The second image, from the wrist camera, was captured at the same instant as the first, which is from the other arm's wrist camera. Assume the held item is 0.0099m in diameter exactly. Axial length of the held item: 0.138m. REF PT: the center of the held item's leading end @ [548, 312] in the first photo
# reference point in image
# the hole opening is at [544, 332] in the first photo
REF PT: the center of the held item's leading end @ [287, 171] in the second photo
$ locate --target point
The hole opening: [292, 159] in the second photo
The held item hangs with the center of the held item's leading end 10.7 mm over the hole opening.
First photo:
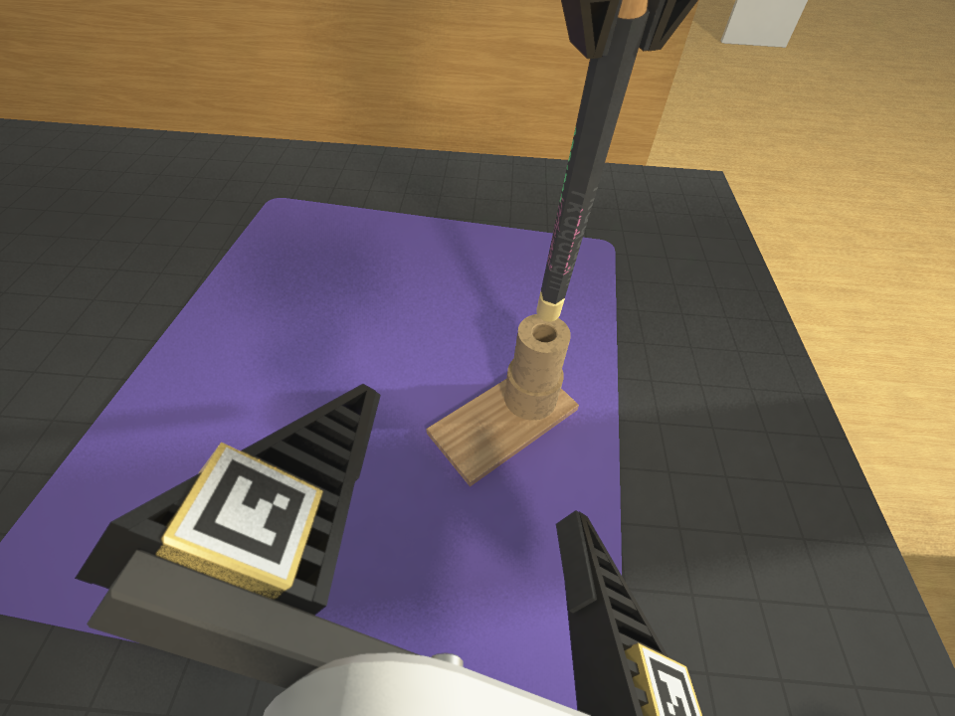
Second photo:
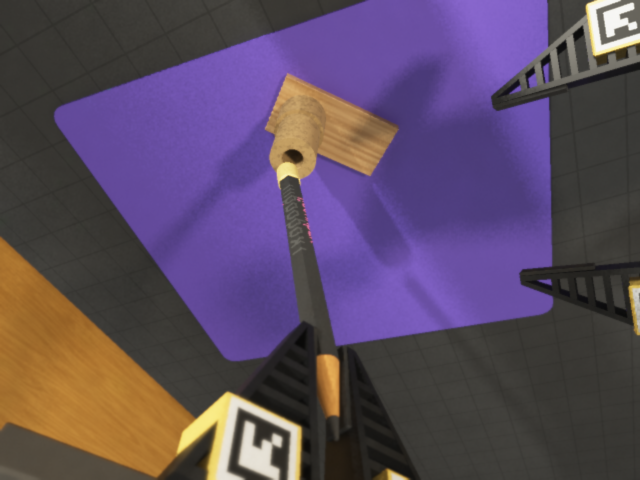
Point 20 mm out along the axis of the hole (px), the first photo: [551, 299]
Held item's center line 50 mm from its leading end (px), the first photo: [568, 231]
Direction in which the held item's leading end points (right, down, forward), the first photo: [-0.01, 0.45, 0.89]
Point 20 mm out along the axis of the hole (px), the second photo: [287, 180]
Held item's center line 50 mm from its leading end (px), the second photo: [297, 228]
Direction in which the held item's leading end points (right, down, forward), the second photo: [-0.14, -0.57, 0.81]
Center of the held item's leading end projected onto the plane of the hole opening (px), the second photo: [289, 160]
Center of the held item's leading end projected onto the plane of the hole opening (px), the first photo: [544, 330]
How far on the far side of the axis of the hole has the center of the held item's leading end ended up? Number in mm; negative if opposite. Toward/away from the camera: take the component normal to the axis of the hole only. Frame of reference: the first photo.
1.5
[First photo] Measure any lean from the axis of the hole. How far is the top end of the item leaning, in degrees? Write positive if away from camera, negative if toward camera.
-12.6°
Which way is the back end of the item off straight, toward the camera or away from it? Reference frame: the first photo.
Toward the camera, by 12.6°.
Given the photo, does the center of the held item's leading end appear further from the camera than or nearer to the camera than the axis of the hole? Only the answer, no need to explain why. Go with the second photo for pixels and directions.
Further
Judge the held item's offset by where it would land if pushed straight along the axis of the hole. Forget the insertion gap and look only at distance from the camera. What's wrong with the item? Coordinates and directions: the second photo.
Too far from the camera.
